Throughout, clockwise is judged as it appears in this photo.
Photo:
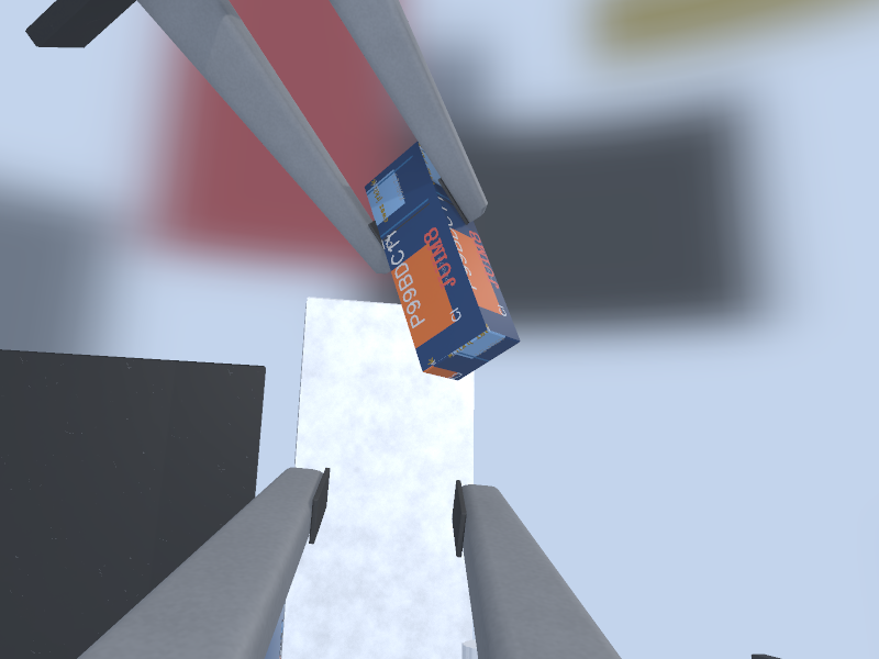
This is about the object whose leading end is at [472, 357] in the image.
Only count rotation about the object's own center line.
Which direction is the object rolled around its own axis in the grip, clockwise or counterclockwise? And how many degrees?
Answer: counterclockwise, 9 degrees
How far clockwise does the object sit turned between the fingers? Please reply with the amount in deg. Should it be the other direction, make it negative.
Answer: -9
